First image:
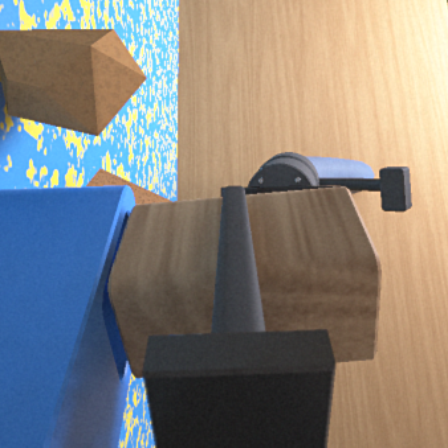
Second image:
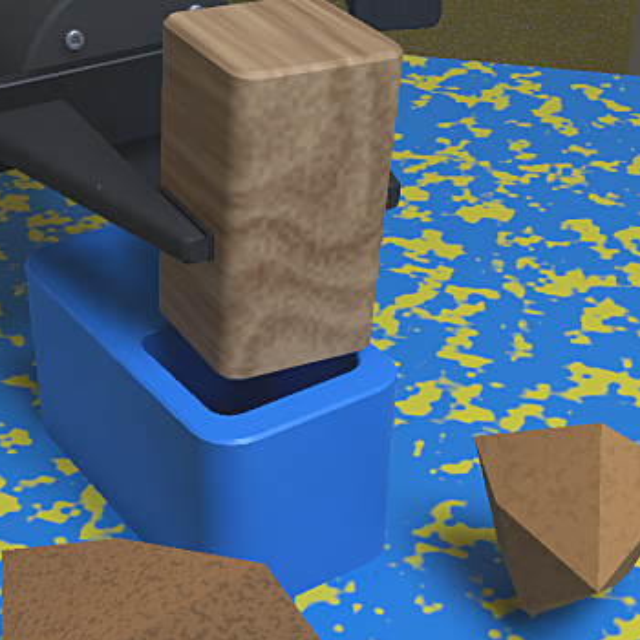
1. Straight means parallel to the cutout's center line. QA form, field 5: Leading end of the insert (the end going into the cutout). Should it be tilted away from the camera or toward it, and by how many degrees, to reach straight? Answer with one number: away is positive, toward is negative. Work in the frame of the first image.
-3°
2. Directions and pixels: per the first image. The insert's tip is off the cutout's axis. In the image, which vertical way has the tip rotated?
Down
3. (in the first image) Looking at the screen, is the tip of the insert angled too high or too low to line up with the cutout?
Too low
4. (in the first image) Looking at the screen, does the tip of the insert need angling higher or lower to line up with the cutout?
Higher
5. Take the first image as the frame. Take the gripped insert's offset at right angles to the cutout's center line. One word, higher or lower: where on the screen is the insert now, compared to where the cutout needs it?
higher
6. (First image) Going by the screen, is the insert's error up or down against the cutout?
The error is up on the screen.
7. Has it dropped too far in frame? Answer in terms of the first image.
No
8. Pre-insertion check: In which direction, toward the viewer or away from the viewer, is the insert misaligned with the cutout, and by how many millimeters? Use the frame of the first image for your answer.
Toward the viewer, 5.3 mm
